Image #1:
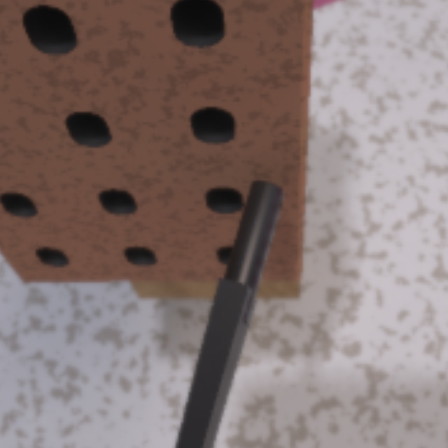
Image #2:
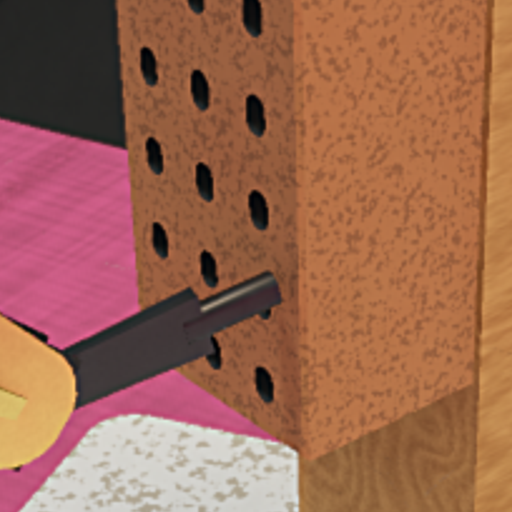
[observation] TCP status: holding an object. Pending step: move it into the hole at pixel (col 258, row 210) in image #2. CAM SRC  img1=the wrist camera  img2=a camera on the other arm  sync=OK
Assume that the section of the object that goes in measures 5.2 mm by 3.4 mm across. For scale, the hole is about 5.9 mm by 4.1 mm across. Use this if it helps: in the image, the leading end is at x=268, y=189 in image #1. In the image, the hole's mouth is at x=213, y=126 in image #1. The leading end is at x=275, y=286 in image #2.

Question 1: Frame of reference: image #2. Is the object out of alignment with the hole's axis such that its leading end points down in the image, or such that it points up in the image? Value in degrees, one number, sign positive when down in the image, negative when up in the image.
-3
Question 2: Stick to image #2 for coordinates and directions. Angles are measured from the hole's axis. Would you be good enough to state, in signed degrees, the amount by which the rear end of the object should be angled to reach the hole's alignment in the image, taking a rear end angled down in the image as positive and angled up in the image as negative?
-3°
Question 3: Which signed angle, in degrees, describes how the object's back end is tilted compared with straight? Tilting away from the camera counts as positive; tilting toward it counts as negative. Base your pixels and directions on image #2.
+20°
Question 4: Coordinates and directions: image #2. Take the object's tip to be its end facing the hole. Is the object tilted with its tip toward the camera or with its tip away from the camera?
It's tilted 20° with its tip toward the camera.
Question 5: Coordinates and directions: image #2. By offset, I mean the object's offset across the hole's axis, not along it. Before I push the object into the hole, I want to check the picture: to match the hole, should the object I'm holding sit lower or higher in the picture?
higher
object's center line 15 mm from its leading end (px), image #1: x=227, y=330
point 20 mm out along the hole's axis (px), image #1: x=201, y=329
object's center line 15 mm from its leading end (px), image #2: x=174, y=332
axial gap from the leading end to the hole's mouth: 1.4 mm
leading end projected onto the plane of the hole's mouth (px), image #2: x=283, y=283
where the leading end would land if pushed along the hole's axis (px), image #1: x=268, y=177
